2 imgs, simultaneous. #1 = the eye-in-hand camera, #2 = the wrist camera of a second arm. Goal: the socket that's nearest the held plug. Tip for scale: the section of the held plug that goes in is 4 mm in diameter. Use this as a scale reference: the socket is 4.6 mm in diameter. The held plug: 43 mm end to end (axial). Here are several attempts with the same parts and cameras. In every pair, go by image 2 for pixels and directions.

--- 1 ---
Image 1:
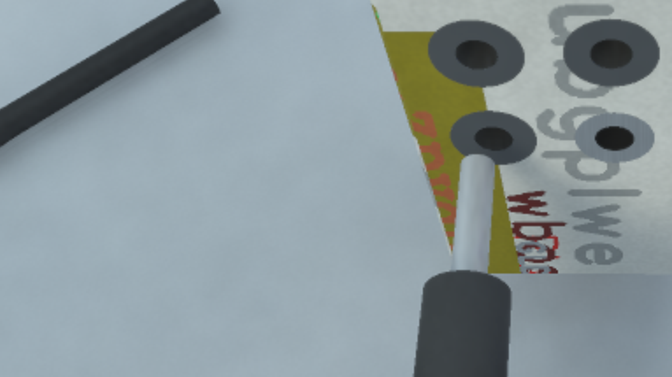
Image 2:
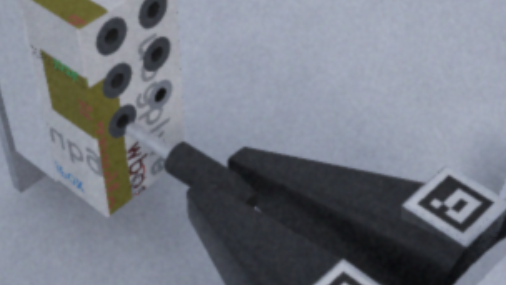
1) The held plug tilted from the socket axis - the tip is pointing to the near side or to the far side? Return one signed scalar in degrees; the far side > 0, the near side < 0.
0
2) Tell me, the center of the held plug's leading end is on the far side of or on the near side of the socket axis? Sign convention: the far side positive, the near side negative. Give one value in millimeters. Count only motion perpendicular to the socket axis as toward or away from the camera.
-1.7
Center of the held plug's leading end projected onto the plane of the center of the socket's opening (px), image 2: (118, 120)

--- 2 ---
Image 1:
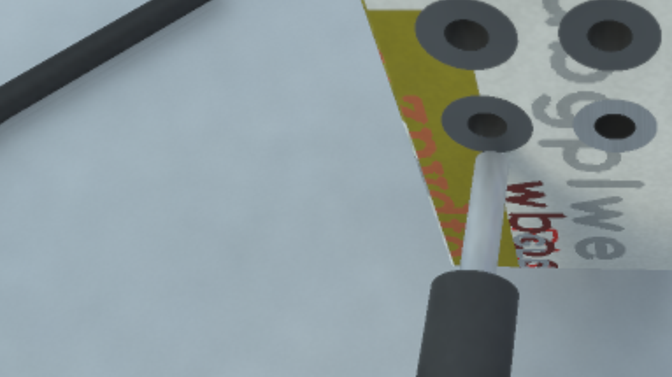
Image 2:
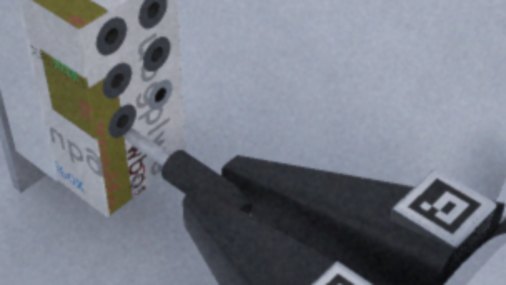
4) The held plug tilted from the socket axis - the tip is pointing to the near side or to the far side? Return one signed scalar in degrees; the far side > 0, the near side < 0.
0
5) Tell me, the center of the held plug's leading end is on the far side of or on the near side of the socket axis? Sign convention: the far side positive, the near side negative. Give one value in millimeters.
+3.6
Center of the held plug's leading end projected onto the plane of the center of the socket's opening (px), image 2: (124, 131)

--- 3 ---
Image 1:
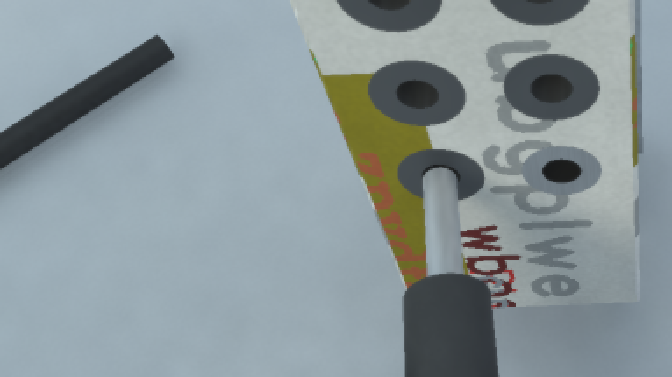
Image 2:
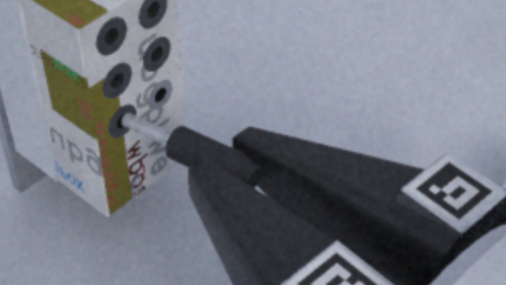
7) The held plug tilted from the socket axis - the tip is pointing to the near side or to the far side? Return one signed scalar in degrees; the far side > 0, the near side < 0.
-1
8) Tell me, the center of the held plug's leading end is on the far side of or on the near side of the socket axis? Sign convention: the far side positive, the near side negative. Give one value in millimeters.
-1.2
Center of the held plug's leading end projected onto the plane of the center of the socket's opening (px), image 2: (122, 117)

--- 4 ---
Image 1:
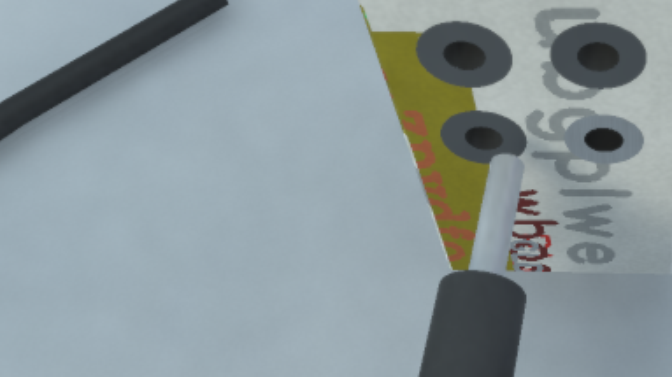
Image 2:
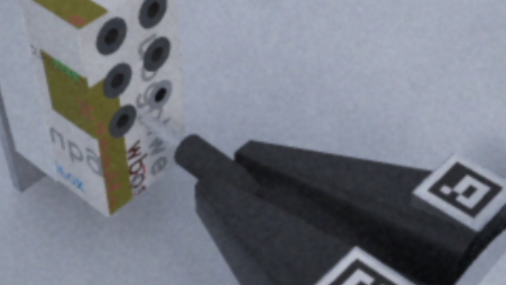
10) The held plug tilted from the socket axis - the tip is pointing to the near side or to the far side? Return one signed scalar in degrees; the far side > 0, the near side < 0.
+2
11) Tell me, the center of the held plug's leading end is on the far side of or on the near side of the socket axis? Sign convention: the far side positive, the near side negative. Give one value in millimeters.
+0.6
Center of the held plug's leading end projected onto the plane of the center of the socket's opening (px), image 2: (131, 109)
